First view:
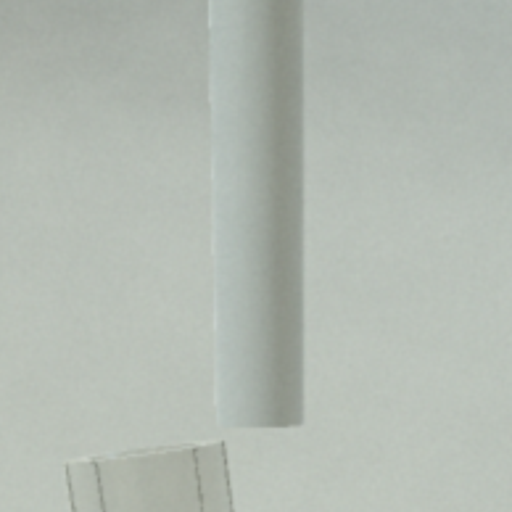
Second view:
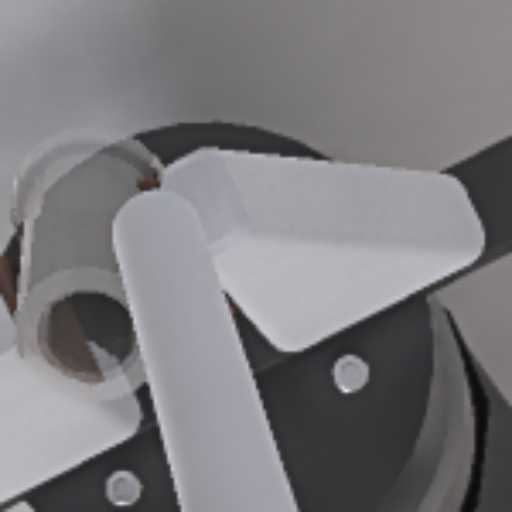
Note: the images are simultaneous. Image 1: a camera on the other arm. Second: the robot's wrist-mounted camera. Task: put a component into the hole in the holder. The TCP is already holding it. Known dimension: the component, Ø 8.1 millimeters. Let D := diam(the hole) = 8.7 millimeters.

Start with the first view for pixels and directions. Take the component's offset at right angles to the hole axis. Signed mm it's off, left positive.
-10.6 mm

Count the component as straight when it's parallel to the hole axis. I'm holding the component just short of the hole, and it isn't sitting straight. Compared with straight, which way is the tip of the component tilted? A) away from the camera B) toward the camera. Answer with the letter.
A

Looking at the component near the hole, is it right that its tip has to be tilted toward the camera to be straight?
Yes

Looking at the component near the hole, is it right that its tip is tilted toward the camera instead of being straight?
No

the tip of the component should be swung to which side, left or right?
right

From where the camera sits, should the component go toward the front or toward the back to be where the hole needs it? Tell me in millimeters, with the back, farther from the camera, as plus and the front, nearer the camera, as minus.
-7.1 mm
